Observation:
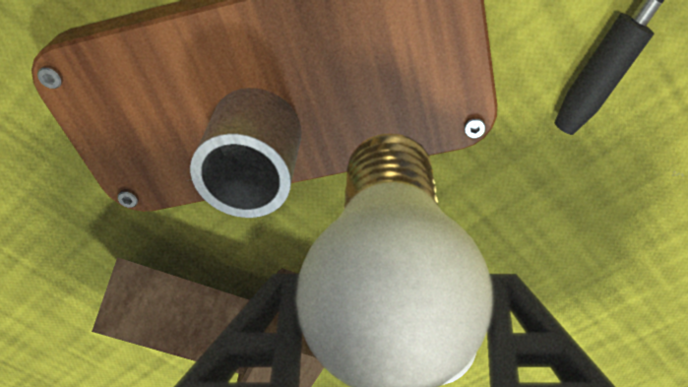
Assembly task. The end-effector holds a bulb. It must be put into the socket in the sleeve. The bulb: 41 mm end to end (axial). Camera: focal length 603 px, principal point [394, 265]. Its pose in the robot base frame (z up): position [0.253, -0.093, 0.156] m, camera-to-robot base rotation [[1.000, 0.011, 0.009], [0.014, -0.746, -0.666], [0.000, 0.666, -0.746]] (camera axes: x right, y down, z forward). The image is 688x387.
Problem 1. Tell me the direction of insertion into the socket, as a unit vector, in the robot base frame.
[0.00, 0.00, -1.00]
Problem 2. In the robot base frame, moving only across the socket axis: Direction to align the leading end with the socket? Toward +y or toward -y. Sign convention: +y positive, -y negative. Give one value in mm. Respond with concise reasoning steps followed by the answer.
Move to the right ≈ -25.0 mm, along [0.97, -0.24, 0.00]
Move further from the camera ≈ 18.8 mm, along [-0.24, -0.97, 0.00]
y: -25.0 × -0.24 + 18.8 × -0.97 = -12.2 mm
Final answer: -12.2
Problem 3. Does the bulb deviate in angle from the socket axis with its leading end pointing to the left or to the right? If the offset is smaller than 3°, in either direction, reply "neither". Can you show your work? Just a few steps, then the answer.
Leading end at [389, 169]
30 mm back along its center line: [394, 301]
If it were straight, that would be at [387, 301]
The difference has a component of 6.7 px to the right
At about 7.92 px/mm, that's 6.7 / 7.92 = 0.8 mm
Its tail end leans asin(0.8 / 30) = 2° that way, so its leading end points to the left
Final answer: neither
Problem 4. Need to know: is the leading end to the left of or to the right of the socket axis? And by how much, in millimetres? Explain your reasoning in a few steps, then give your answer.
Leading end at [389, 169], socket at [240, 178]
Gap along the axis ≈ 15.5 mm
Pushed straight in, it lands at [389, 122]
Its miss has a component of 135.8 px to the right
Scale that way ≈ 5.42 px/mm
Offset = 135.8 / 5.42 = 25.1 mm
Final answer: right, 25.1 mm
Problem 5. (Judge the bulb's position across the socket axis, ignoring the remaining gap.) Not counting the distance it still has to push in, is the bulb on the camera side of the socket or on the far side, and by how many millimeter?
On the camera side, 18.8 mm.
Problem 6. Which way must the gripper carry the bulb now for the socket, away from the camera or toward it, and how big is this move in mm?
Away from the camera, 18.8 mm.
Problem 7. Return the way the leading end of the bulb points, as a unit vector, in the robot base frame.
[-0.03, 0.00, -1.00]
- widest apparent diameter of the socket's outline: 81 px
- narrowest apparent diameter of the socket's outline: 63 px
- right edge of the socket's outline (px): [279, 186]
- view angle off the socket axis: 36°
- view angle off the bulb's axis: 33°
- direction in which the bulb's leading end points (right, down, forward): [-0.03, -0.67, 0.74]
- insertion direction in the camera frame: [0.00, -0.67, 0.75]
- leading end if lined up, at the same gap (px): [224, 227]
